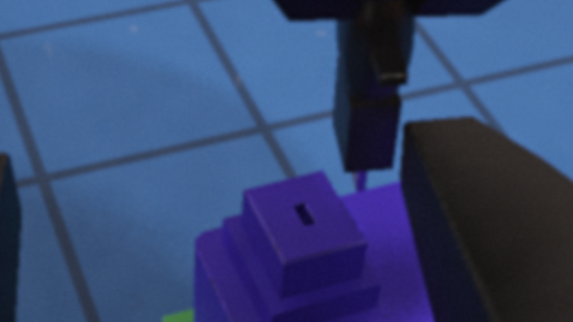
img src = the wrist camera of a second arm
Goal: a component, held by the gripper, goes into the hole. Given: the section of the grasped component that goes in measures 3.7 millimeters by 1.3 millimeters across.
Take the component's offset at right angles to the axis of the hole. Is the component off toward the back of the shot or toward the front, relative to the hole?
Toward the front

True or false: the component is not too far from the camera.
True

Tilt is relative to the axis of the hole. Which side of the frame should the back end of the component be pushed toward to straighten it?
Right

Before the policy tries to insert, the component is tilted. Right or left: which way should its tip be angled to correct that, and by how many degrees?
Left, 2 degrees

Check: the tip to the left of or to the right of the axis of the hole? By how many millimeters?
Right, 6.3 mm

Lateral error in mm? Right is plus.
6.3 mm

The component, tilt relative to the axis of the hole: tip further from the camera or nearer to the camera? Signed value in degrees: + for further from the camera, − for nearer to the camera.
1

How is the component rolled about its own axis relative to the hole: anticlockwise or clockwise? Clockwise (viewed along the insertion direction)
Clockwise

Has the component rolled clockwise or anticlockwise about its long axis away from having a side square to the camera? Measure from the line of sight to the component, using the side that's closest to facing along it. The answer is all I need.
Anticlockwise

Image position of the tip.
(358, 181)

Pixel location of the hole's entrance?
(304, 213)

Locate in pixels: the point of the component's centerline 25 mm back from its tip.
(375, 22)

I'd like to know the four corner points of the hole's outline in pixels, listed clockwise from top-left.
(293, 204), (303, 202), (315, 222), (305, 225)

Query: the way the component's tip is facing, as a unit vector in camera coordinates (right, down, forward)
[-0.01, 0.68, 0.73]

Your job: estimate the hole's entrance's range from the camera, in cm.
14.9 cm

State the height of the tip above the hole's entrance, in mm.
8.7 mm

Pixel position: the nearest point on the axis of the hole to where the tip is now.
(309, 166)

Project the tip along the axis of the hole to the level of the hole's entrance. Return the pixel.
(350, 228)
